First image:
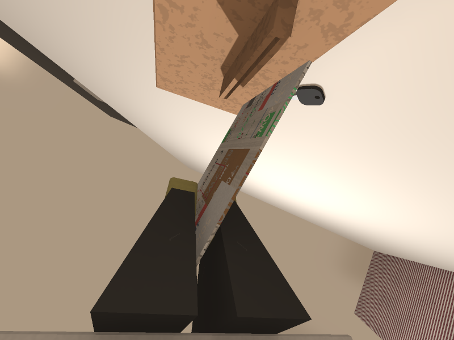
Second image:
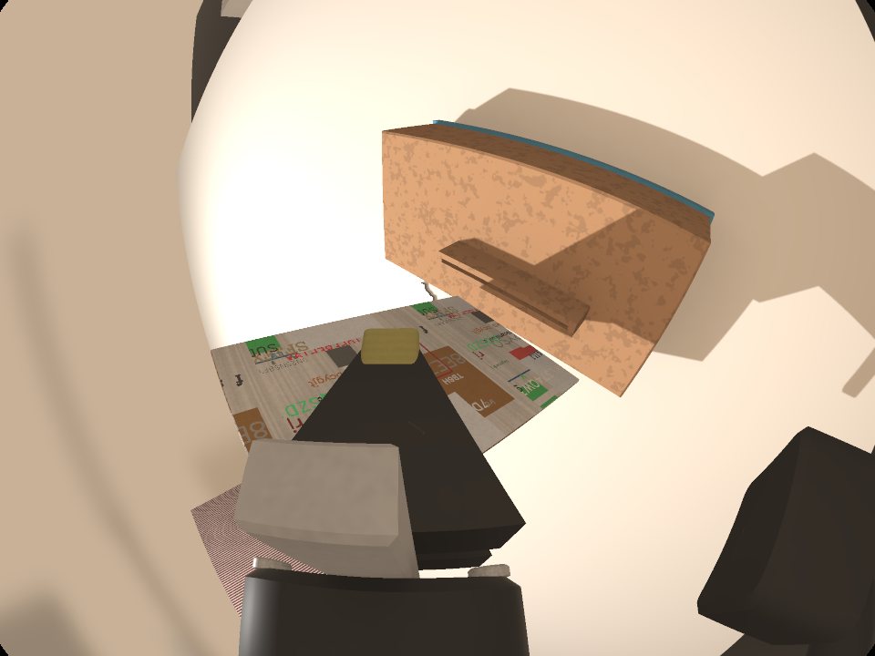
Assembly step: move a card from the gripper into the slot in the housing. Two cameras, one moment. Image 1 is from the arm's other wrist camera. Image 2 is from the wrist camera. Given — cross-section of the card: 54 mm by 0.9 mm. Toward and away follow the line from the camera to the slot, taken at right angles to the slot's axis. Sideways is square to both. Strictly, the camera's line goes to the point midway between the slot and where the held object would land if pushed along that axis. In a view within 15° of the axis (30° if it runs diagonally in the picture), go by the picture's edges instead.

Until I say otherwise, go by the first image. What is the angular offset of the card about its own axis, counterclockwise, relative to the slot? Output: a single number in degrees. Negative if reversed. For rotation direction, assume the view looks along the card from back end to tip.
2
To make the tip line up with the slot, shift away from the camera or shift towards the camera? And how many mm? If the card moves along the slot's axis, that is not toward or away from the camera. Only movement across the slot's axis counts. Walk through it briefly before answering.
The first image: tip at (266,90), slot at (243,77)
The second image: tip at (513,334), slot at (499,290)
Let g be the gap along the axis, d the offset away from the first image's camera, and s the offset to the right in the first image
s ≈ 10.3 mm
In the first image it looks 2.6 mm out along the axis: 0.86 g + 0.5 d - 0.03 s = 2.6
In the second image it looks 14.2 mm across the axis (down is positive): -0.61 d + 0.79 s = 14.2
Solving: g = 9.2 mm, d = -9.9 mm
Answer: Away, 9.9 mm
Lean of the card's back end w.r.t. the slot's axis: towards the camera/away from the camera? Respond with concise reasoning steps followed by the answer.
If it were straight, the card would be seen about 62° from end-on
It's seen about 64° from end-on
Its back end leans 64 - 62 = 2° away from the camera, so its tip points towards the camera
Answer: Away
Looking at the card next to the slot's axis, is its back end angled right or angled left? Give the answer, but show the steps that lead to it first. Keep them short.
Tip at (266,90)
50 mm back along its center line: (202,202)
If it were straight, that would be at (239,217)
The difference has a component of 40.0 px left
At about 2.69 px/mm, that's 40.0 / 2.69 = 14.9 mm
Its back end leans asin(14.9 / 50) = 17° that way, so its tip points right
Answer: Left
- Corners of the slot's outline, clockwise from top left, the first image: (274,37), (279,40), (226,99), (223,98)
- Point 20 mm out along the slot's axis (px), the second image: (465,316)
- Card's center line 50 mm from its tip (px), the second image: (389,380)
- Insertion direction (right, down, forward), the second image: [0.67, -0.48, 0.57]
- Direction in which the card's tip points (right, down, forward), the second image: [0.72, -0.20, 0.66]
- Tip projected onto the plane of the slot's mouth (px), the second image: (526,321)
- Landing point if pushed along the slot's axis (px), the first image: (271,68)
